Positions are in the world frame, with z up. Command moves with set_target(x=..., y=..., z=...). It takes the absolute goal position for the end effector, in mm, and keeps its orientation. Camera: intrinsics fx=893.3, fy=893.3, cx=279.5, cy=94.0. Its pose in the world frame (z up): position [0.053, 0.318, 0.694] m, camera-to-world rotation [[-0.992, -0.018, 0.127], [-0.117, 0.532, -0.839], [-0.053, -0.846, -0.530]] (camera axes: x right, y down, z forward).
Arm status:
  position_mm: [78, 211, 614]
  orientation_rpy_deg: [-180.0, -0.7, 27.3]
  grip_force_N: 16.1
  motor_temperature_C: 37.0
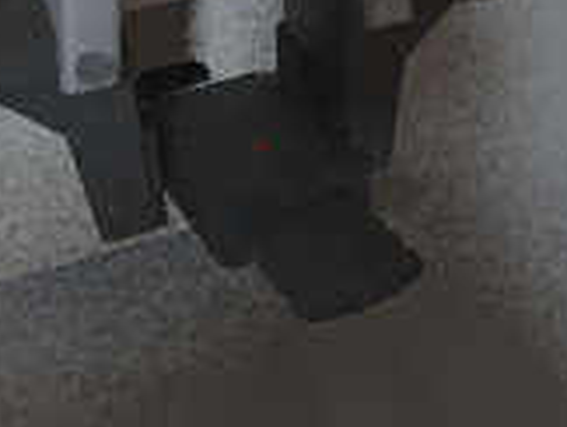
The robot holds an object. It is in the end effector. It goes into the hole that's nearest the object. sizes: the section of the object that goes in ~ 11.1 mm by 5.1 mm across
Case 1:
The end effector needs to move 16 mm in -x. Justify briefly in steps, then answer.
Now at [78, 211, 614]
Move by [-16, 0, 0]
x: 78 - 16 = 62
y: 211 + 0 = 211
z: 614 + 0 = 614
So: set_target(x=62, y=211, z=614)
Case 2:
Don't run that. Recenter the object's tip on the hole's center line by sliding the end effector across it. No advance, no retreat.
set_target(x=79, y=212, z=615)
